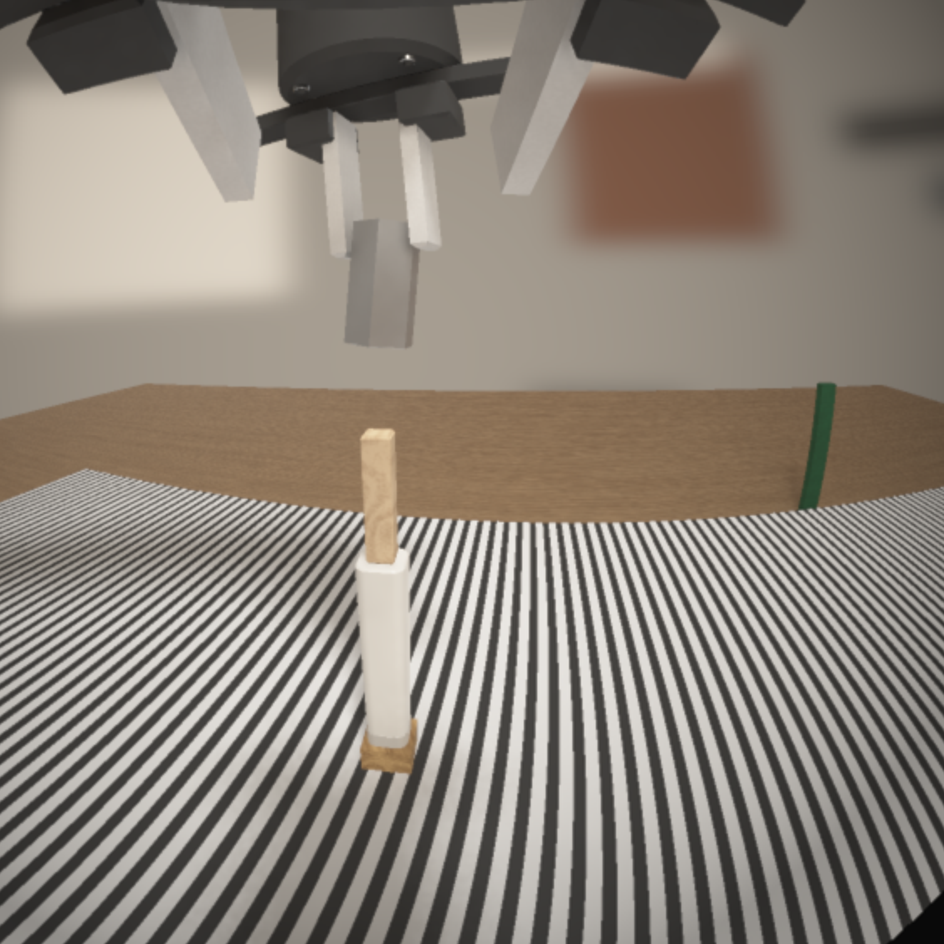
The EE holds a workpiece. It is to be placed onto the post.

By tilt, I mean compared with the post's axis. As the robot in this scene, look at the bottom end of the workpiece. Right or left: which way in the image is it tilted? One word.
left

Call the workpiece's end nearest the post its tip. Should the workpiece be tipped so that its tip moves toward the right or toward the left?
Its tip should move toward the right.

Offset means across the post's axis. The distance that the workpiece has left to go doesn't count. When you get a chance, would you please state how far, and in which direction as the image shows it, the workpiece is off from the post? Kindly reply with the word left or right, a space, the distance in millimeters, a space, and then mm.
right 1.3 mm
